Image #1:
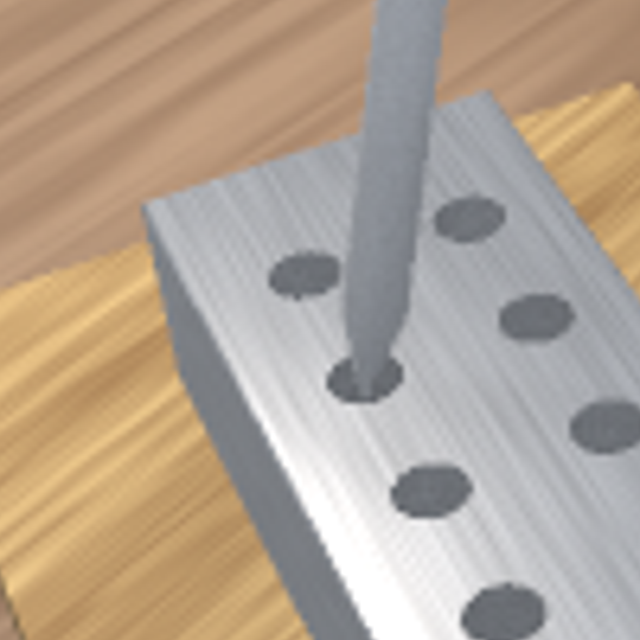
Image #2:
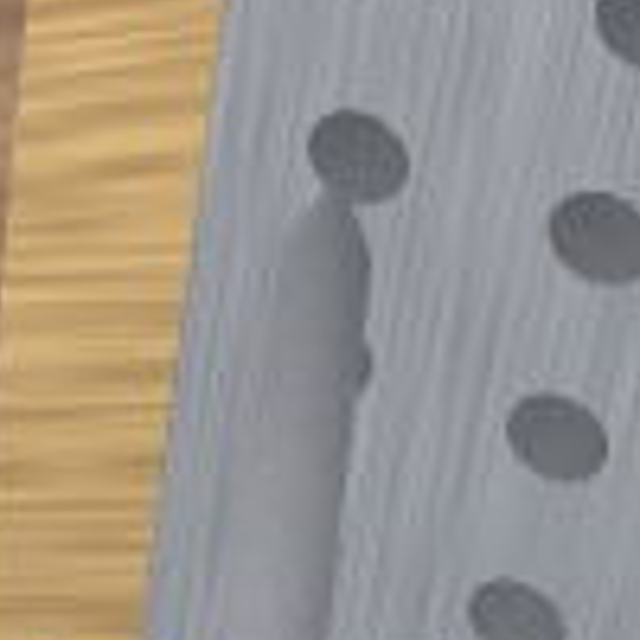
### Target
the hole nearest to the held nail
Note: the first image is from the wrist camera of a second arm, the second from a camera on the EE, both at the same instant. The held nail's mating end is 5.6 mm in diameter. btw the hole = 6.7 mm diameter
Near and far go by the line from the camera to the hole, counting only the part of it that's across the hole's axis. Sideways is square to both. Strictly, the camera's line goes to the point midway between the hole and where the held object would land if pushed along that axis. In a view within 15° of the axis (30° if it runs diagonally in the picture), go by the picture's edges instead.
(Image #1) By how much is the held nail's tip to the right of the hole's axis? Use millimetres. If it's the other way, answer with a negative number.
-0.4
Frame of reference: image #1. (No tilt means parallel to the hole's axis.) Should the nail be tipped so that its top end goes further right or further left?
left
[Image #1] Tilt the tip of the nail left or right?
Right
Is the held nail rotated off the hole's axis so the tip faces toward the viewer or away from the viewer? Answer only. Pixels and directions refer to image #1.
toward
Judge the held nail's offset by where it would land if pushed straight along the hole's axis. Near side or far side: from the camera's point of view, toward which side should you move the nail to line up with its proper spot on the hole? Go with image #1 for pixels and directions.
Far side
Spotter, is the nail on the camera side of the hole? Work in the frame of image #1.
Yes
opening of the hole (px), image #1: (365, 377)
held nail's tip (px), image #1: (364, 396)
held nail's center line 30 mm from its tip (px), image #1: (401, 81)
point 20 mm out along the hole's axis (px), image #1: (332, 193)
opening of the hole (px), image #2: (357, 157)
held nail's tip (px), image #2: (336, 185)
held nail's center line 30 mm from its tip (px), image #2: (291, 493)
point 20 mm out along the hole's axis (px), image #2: (234, 341)
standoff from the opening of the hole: 0.2 mm
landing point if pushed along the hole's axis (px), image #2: (338, 183)
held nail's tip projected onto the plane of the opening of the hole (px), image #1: (364, 398)
